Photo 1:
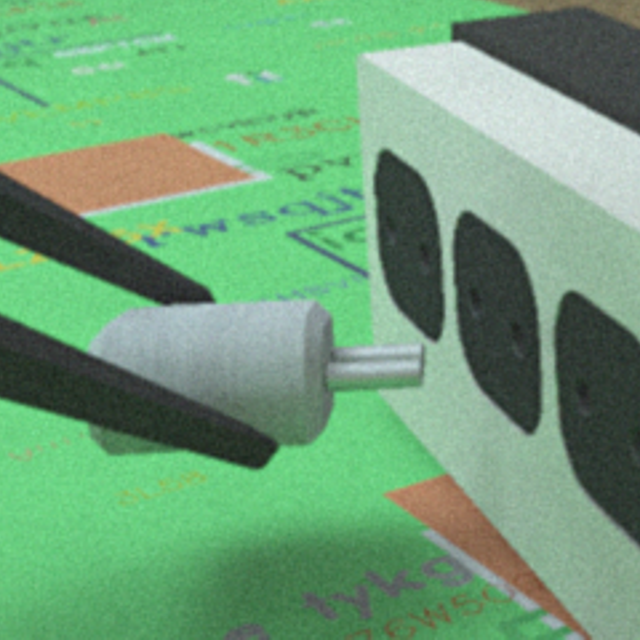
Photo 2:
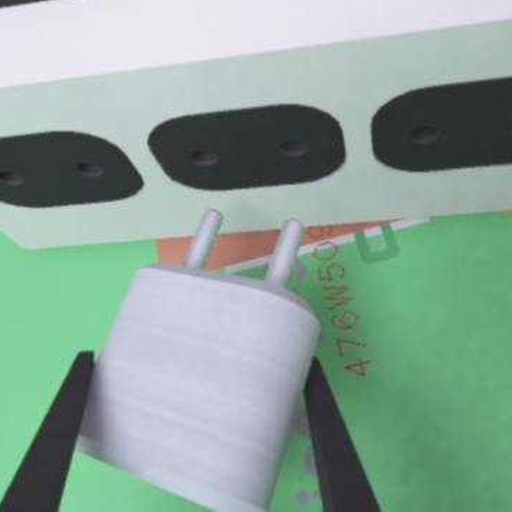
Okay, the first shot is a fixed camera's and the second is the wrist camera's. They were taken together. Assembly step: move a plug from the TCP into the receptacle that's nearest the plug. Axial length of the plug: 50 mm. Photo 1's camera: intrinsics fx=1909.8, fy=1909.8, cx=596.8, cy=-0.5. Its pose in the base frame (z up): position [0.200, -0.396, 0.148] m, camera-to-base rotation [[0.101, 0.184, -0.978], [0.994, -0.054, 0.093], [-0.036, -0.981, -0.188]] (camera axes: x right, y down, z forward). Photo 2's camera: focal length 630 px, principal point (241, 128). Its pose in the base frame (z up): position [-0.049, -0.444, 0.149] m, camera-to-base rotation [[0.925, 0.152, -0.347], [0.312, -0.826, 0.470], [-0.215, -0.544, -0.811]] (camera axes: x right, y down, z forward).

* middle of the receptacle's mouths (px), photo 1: (495, 320)
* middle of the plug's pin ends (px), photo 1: (424, 364)
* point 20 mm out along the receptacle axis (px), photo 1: (375, 342)
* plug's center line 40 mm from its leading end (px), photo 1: (168, 376)
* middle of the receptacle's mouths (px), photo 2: (248, 153)
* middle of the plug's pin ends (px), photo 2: (253, 217)
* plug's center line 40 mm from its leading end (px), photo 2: (178, 423)
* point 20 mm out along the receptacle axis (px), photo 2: (247, 243)
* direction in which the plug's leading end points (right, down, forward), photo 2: [0.33, -0.81, 0.48]
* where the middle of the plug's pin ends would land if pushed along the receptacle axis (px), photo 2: (253, 165)
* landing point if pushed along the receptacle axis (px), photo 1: (496, 350)
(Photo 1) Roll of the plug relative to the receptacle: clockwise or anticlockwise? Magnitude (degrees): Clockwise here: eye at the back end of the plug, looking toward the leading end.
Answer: anticlockwise, 13°
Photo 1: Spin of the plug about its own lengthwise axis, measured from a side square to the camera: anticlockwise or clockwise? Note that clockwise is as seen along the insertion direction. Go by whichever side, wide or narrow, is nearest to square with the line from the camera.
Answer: clockwise
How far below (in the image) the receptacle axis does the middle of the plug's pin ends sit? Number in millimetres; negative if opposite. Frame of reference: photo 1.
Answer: 4.8
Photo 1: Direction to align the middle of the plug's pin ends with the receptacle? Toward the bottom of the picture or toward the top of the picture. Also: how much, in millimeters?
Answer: up, 4.8 mm
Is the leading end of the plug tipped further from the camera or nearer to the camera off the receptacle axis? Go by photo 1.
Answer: nearer
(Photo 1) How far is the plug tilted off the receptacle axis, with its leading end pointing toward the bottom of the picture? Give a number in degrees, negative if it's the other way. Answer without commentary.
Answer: 8
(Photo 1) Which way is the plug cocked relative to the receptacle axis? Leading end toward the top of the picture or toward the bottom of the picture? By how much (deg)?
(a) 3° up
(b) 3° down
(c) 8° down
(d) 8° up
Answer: c
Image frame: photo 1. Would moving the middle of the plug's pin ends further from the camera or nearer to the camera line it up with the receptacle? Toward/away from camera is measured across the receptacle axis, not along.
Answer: nearer
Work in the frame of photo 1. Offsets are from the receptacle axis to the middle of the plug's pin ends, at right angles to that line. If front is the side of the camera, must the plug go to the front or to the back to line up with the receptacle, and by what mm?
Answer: To the front, 1.9 mm.
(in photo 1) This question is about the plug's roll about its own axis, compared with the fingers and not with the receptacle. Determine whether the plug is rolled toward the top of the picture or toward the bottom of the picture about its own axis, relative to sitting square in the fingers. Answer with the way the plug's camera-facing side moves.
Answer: up
